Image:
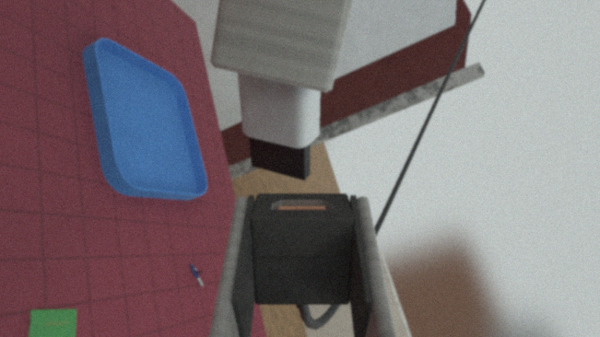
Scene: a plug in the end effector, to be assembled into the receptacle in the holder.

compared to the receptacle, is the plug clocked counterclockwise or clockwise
clockwise

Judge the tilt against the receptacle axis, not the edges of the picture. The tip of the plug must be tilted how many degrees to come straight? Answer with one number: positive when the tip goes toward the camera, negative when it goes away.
+10.9°

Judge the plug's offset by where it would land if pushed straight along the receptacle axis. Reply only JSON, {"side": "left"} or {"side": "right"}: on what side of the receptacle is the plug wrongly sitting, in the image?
{"side": "left"}
